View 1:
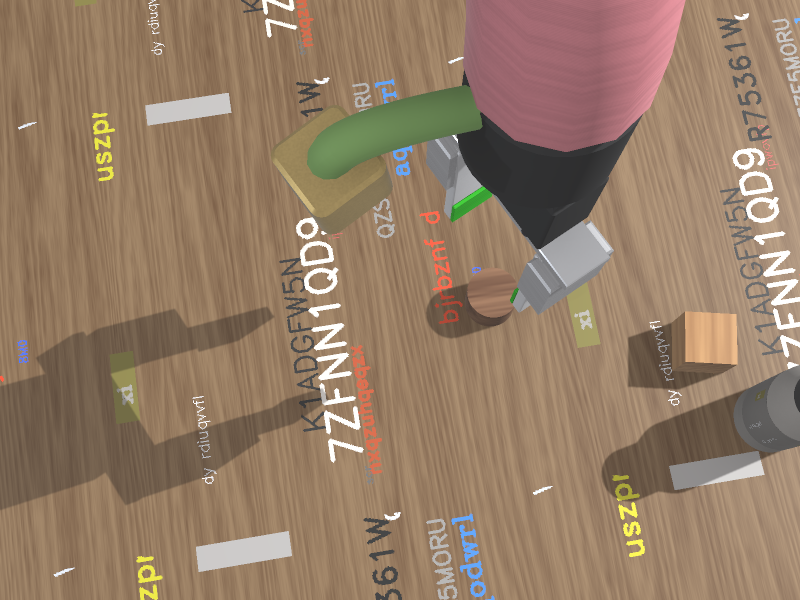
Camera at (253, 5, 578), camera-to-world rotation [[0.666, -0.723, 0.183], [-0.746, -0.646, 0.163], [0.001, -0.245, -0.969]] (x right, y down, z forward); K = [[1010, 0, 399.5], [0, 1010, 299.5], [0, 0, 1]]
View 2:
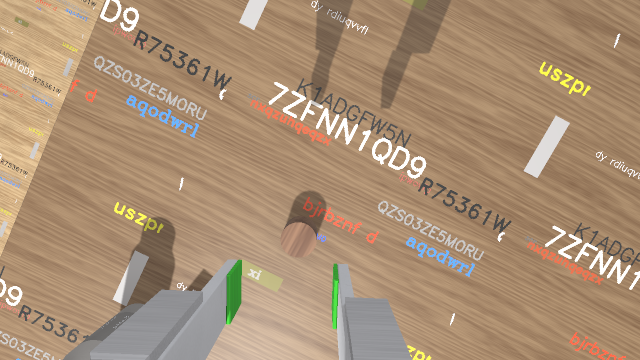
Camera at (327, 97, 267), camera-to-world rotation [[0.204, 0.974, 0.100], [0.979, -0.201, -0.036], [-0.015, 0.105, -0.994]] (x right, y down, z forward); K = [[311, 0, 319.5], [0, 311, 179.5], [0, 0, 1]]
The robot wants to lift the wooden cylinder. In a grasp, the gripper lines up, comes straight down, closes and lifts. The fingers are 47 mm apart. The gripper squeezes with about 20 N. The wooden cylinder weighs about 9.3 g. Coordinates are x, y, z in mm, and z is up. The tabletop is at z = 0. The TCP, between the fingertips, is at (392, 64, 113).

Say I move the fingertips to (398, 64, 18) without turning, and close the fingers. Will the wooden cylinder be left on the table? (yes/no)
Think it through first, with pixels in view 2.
Open fingertips: (273, 239) and (330, 241)
Their height above the table: 18 mm
Way in: clear.
The fingers overlap it by 5 mm from their tips.
Width at the pads: 28 mm
Once gripped, the pads press on it head-on.
Weight: about 9.3 g
Center of mass: (299, 236), 1 mm horizontally from the middle of where it's gripped
The pads can hold that.
Answer: no

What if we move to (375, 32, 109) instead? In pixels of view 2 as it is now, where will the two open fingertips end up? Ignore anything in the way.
(176, 259) and (265, 263)

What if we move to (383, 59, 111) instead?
(229, 266) and (319, 269)

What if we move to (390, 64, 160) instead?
(207, 331) and (334, 337)

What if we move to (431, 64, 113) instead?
(258, 350) and (347, 354)

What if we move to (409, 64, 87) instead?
(259, 289) and (337, 293)

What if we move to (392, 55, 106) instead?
(229, 279) and (316, 283)

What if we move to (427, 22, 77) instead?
(206, 320) and (278, 323)
